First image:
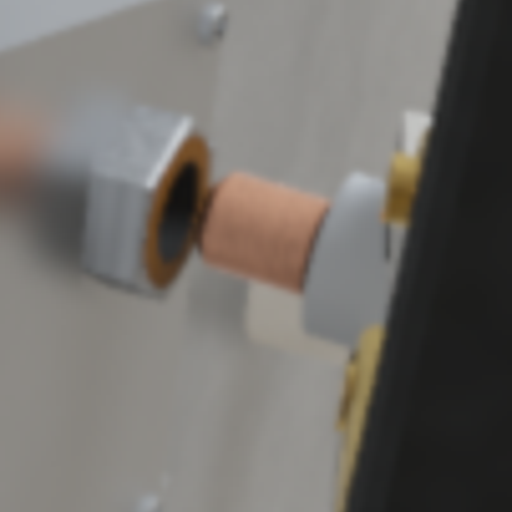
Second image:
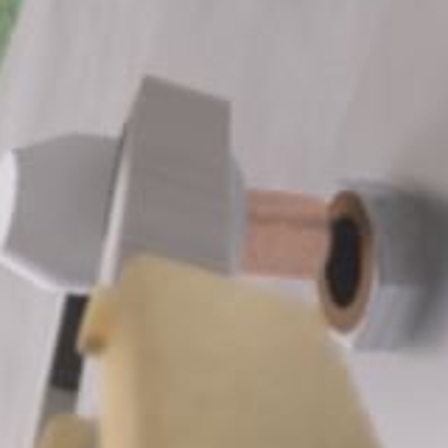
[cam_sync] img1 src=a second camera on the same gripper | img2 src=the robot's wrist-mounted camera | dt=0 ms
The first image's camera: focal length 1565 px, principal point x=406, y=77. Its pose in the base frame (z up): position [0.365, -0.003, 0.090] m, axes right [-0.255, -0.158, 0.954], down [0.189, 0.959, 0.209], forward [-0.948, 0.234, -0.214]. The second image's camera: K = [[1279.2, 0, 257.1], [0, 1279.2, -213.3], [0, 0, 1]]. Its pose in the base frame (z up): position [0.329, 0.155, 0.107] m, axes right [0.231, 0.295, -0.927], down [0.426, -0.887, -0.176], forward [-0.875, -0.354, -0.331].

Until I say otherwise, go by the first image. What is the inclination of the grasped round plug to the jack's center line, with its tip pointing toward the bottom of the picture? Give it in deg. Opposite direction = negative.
-4
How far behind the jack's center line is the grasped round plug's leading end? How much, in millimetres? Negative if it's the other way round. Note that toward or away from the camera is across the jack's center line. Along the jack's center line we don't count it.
2.8
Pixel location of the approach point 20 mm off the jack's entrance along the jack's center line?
x=361, y=256
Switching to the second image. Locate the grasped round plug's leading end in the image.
x=321, y=239
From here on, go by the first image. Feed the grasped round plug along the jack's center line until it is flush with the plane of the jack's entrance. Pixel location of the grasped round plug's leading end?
x=188, y=210
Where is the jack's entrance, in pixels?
x=179, y=211
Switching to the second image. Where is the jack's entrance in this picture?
x=343, y=260
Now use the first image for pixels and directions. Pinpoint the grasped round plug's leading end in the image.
x=209, y=215
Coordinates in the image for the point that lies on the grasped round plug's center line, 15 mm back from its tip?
x=342, y=257
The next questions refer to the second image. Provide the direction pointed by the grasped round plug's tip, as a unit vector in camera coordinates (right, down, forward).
[0.91, 0.23, 0.36]
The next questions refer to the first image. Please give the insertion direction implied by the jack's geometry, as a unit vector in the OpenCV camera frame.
[-0.95, -0.21, 0.21]
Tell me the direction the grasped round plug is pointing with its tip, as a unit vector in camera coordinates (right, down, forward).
[-0.94, -0.27, 0.21]
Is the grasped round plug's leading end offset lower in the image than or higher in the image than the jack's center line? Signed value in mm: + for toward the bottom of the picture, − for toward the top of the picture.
-0.4
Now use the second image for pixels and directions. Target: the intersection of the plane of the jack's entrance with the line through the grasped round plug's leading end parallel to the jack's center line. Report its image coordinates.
x=338, y=240
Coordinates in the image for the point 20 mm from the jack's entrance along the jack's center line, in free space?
x=188, y=251
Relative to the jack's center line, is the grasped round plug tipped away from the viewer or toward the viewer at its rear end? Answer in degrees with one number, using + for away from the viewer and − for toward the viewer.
-3
